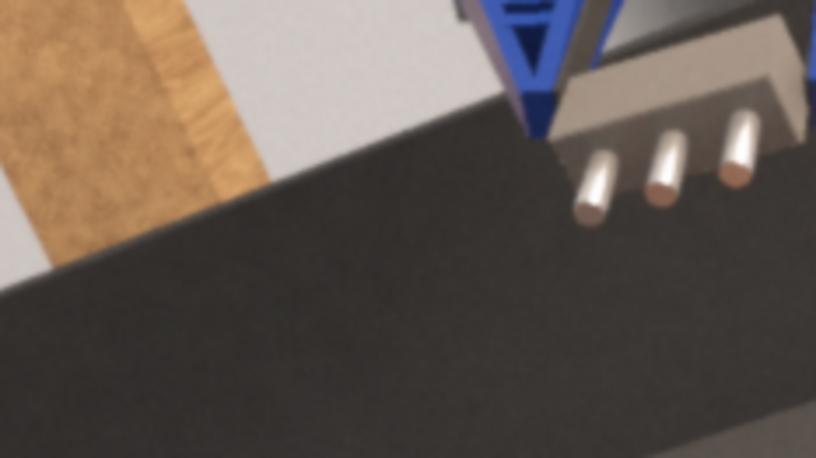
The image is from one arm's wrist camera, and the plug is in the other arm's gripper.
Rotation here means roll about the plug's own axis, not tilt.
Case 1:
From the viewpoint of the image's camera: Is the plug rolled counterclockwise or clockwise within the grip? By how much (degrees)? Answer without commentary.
16° counterclockwise
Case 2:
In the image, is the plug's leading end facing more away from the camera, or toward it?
Toward
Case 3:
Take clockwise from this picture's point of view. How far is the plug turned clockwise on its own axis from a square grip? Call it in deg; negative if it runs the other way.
-16
